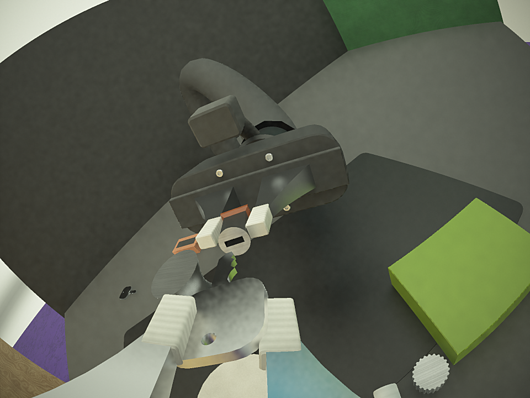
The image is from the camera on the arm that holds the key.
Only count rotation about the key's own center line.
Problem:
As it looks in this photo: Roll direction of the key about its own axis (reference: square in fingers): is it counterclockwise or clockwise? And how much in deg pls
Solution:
22° counterclockwise
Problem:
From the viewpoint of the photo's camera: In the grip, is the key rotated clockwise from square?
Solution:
No
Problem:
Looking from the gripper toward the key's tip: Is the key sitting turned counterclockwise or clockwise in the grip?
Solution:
Counterclockwise
